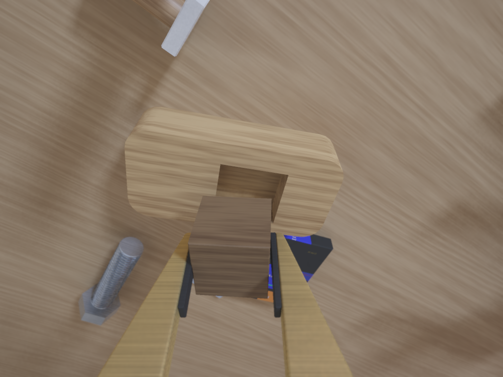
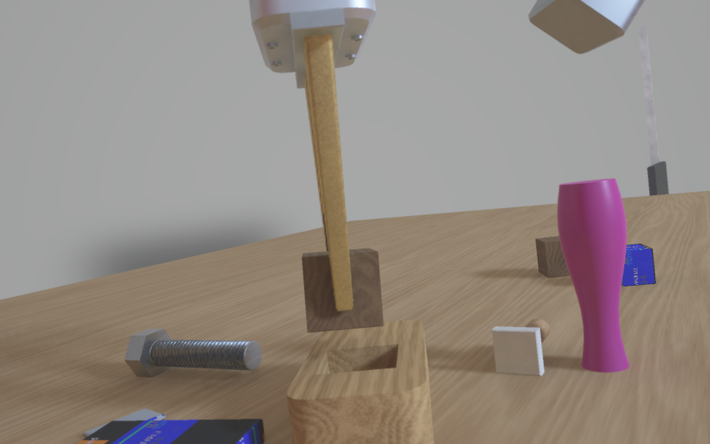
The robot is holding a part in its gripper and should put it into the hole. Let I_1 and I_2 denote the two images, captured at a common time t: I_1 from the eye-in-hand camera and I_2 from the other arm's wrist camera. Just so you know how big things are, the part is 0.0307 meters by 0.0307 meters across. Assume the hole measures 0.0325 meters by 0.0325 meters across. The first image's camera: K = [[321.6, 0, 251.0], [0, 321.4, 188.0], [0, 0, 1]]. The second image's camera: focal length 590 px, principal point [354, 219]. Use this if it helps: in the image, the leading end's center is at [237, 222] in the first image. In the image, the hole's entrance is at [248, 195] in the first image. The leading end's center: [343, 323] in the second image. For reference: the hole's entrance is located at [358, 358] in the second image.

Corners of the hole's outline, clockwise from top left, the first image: [220, 164], [288, 175], [273, 223], [212, 214]
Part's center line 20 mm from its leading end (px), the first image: [233, 254]
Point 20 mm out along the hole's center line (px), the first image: [248, 224]
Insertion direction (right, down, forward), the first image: [0.01, -0.62, 0.78]
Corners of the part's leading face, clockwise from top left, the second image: [308, 320], [374, 314], [382, 326], [308, 332]
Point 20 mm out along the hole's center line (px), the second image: [353, 311]
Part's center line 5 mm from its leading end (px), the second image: [342, 311]
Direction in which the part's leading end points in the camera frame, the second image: [0.07, 1.00, 0.00]
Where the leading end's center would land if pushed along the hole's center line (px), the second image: [347, 356]
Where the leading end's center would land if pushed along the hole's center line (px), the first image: [239, 202]
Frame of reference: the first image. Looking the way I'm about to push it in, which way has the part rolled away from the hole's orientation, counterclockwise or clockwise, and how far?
Counterclockwise, 11°.
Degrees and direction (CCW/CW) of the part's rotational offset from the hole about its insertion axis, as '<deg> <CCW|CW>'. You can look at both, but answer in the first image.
11 CCW
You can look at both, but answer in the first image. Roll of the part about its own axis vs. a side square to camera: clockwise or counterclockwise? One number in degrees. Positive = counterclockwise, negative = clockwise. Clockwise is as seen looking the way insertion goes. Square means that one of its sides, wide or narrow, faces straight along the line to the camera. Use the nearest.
8
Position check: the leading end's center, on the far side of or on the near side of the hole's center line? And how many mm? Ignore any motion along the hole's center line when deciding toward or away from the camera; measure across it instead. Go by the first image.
5 mm to the far side
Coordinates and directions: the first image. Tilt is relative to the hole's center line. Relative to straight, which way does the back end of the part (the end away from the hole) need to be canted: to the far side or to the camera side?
Far side
